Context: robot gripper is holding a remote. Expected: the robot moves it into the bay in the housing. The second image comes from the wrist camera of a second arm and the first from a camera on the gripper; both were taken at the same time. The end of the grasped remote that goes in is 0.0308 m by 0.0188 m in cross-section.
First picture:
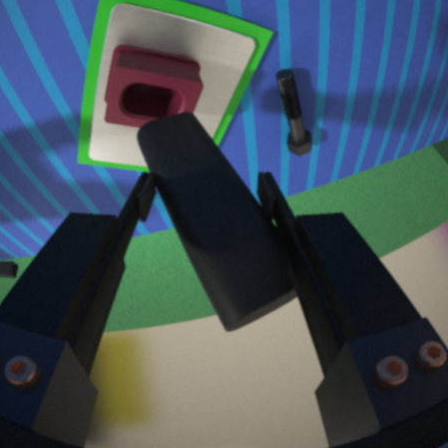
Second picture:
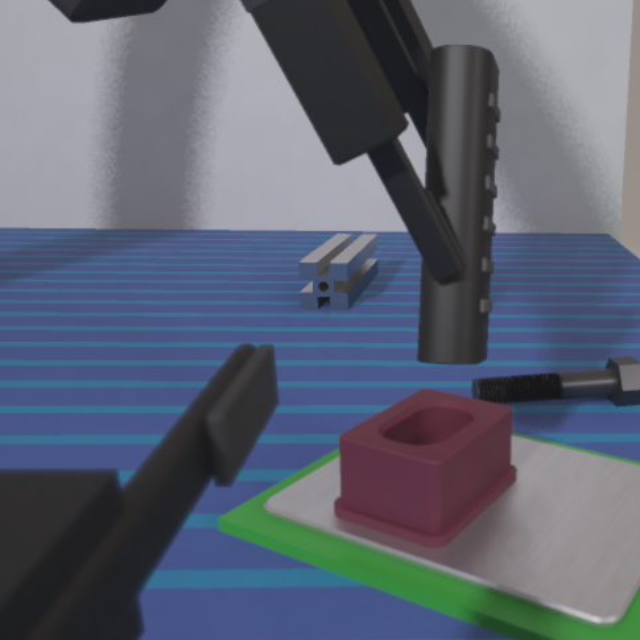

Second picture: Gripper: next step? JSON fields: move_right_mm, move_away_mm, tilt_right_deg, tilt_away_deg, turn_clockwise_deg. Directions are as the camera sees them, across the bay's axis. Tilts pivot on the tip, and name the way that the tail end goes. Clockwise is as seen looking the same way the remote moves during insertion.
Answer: {"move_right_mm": -7.0, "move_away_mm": -4.9, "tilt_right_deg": -2, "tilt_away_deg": -14, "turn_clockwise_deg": 21}
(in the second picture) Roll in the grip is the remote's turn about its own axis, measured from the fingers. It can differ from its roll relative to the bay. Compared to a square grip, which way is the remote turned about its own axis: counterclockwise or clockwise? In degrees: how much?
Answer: counterclockwise, 0.4°
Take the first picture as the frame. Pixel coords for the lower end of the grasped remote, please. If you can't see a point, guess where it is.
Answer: [167, 131]
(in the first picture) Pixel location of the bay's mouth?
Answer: [152, 103]
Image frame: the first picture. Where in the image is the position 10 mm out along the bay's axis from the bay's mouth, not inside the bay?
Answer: [153, 114]
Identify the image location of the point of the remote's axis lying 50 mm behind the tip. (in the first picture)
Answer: [212, 209]
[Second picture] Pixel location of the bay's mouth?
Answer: [429, 420]
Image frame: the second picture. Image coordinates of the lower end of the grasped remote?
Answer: [453, 360]
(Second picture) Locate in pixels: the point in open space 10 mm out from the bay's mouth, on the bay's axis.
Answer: [429, 389]
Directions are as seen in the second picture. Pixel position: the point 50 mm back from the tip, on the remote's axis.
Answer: [460, 196]
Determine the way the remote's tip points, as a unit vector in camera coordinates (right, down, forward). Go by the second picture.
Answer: [-0.04, 1.00, -0.01]
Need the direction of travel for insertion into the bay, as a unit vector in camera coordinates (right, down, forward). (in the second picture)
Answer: [-0.02, 0.97, 0.23]
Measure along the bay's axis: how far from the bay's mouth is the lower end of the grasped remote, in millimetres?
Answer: 18 mm
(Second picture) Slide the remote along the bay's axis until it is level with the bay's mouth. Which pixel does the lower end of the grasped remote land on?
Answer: [452, 414]
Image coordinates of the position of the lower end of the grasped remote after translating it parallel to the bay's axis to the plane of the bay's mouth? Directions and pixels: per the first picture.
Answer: [165, 111]
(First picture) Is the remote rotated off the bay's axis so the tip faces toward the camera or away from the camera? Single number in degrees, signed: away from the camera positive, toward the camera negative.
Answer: 0.7
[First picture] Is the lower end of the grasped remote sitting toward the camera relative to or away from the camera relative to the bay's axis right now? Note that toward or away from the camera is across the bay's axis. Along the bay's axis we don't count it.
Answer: away
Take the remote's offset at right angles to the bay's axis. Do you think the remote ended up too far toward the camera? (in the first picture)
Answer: No
